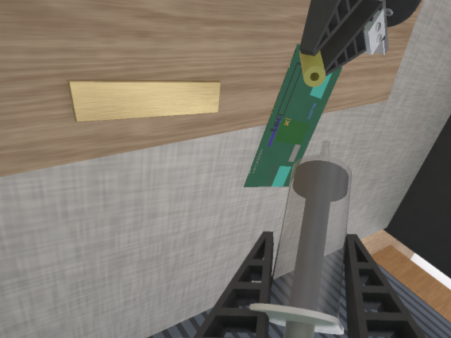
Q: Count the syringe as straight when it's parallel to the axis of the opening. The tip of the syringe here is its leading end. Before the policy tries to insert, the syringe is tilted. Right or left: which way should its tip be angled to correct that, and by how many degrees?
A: Left, 15 degrees

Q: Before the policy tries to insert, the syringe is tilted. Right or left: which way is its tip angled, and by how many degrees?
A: Right, 15 degrees

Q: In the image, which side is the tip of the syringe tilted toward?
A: Right

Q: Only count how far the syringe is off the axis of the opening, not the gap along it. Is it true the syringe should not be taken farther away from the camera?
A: No

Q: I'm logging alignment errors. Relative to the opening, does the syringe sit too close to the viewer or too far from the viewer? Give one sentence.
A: It sits too close to the viewer.

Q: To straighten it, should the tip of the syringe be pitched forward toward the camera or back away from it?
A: The tip should be pitched back away from the camera.
